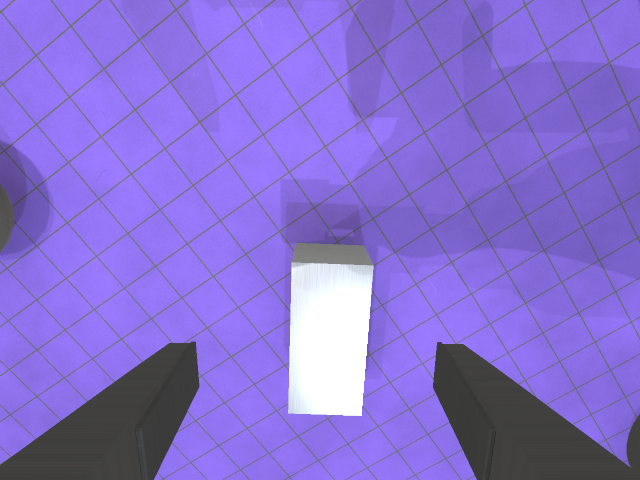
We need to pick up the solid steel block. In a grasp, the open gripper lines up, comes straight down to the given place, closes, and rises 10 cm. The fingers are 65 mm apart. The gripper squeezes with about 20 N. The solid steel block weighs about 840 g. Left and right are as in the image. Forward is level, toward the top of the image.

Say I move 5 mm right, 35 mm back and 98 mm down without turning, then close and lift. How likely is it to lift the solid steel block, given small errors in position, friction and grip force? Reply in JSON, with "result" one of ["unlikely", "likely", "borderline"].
{"result": "likely"}

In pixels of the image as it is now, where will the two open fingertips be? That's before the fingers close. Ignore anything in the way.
(268, 318) and (384, 319)

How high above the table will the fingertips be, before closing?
8 mm

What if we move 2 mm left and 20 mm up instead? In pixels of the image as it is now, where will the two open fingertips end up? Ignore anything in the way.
(161, 414) and (452, 415)

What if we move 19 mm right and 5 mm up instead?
(263, 373) and (510, 374)

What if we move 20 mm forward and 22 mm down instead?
(215, 270) and (419, 271)

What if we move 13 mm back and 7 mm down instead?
(208, 387) and (424, 388)

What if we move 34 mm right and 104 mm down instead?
(319, 254) and (437, 255)

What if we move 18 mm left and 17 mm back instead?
(138, 417) and (366, 417)

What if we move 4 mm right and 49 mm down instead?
(246, 294) and (407, 295)

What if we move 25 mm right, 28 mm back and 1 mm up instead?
(289, 451) and (512, 452)
